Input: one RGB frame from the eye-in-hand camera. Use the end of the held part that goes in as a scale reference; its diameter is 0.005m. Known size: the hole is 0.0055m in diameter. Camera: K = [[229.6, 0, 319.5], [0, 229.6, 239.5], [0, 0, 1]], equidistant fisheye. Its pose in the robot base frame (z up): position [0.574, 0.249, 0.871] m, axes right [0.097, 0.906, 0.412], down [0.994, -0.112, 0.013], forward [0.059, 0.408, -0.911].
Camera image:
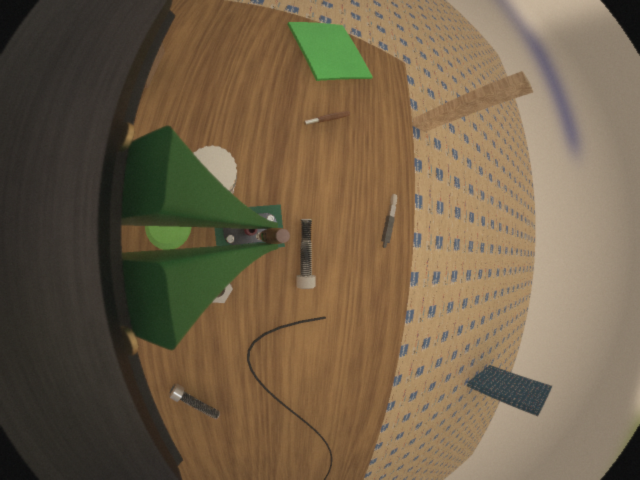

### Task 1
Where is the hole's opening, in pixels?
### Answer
(252, 229)

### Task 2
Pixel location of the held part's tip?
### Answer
(259, 236)

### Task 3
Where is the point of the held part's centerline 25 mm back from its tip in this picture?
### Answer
(266, 236)

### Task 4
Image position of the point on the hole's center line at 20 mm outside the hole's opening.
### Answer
(255, 228)

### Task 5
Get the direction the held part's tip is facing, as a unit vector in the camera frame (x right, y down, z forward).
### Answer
[-0.41, -0.01, 0.91]

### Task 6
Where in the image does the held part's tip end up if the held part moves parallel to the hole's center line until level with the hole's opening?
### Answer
(253, 236)

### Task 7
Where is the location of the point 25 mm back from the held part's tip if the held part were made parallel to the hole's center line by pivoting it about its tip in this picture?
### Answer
(266, 236)

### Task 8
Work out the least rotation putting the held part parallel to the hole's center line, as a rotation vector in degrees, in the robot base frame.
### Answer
[0, 0, 0]

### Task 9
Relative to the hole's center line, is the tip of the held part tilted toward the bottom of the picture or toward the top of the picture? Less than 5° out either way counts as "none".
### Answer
none

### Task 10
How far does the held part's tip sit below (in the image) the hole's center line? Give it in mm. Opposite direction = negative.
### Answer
5.3

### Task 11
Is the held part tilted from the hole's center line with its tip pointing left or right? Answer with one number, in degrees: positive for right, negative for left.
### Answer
0
